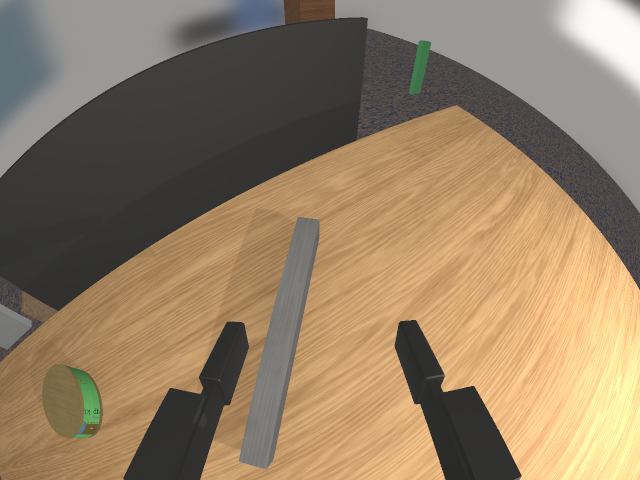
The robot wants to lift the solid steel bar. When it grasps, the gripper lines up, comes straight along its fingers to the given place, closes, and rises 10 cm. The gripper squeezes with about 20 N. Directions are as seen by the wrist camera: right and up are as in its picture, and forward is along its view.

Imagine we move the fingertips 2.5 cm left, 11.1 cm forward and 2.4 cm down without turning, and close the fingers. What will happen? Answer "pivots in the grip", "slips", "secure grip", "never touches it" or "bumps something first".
secure grip
